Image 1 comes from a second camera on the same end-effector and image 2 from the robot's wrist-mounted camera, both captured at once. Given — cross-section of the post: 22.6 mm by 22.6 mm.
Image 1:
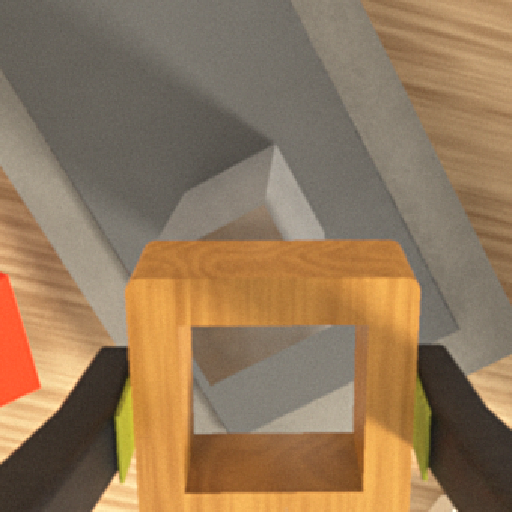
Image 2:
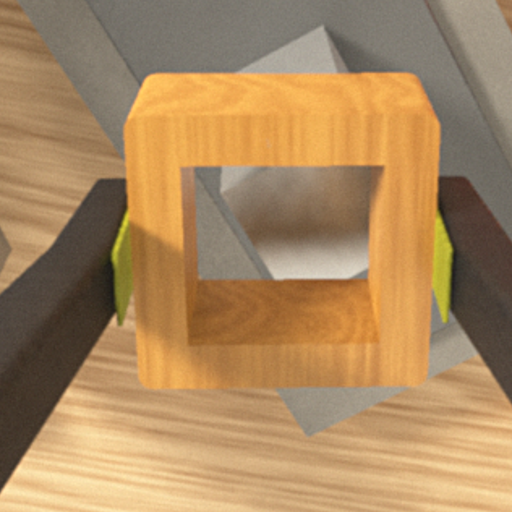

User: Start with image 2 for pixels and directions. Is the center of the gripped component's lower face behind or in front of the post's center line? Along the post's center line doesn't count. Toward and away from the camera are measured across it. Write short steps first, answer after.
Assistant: Image 2: leading end at (283, 201), post at (321, 218)
Image 1: leading end at (273, 359), post at (236, 298)
Let g be the gap along the axis, d the offset away from image 2's camera, and s the offset to the right in image 2
s ≈ -5.3 mm
In image 2 it looks -3.3 mm out along the axis: 0.43 g + 0.9 d + 0.04 s = -3.3
In image 1 it looks 8.0 mm out along the axis: 0.32 g - 0.89 d + 0.32 s = 8.0
Solving: g = 8.9 mm, d = -7.7 mm
=> in front
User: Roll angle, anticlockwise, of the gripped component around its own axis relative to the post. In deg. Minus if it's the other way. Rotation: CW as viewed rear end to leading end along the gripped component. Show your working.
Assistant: Across its leading end, its midline runs from (149, 201) to (415, 200)
Matched to the post, that would run from (168, 259) to (401, 140)
So it's rolled about 29° clockwise
=> -29
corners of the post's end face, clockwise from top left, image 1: (139, 270), (263, 204), (332, 325), (210, 386)
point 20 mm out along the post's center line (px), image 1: (226, 343)
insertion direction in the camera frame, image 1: [0.01, -0.32, 0.95]
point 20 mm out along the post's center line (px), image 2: (331, 281)
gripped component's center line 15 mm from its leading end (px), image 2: (283, 247)
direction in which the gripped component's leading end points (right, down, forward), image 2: [-0.03, -0.33, 0.94]
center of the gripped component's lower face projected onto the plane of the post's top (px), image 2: (280, 177)
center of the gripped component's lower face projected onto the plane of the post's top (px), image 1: (275, 339)
